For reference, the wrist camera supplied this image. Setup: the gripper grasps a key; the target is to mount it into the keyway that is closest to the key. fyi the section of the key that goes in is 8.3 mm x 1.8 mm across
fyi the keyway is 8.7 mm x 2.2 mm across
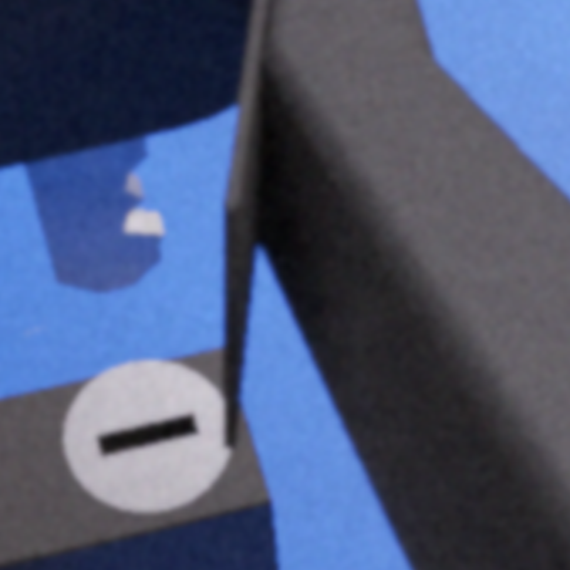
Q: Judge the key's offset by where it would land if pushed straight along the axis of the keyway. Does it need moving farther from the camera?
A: No.
